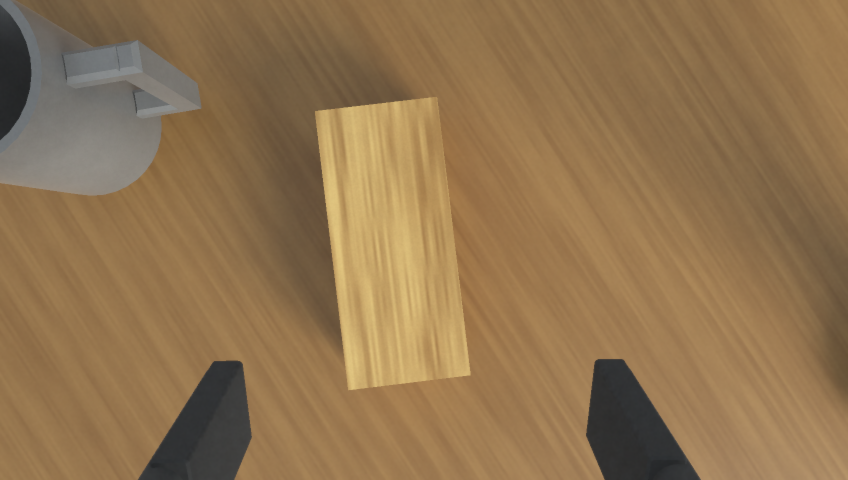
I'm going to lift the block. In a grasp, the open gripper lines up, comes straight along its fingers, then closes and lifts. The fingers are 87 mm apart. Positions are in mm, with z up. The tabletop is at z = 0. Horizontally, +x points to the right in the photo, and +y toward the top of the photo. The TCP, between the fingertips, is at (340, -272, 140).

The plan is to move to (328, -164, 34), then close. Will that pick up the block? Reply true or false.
true

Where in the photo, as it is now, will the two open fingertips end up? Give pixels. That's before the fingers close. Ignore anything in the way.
(293, 88) and (489, 88)
